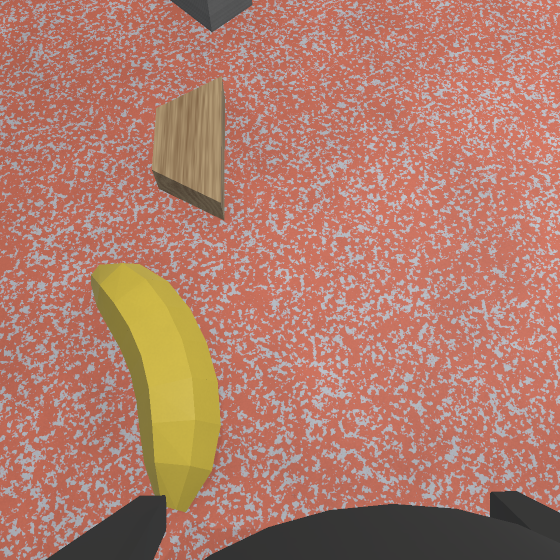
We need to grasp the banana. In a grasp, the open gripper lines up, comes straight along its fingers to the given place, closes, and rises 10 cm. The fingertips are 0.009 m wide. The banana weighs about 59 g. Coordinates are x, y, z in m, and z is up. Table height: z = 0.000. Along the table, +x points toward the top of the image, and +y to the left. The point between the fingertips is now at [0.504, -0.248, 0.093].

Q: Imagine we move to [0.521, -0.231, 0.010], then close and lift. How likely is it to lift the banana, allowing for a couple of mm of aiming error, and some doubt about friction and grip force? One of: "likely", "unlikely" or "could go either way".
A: unlikely

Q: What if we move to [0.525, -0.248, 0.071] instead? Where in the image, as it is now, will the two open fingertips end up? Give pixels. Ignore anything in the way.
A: [187, 433] and [453, 430]

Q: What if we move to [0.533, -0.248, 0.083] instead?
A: [182, 399] and [459, 395]
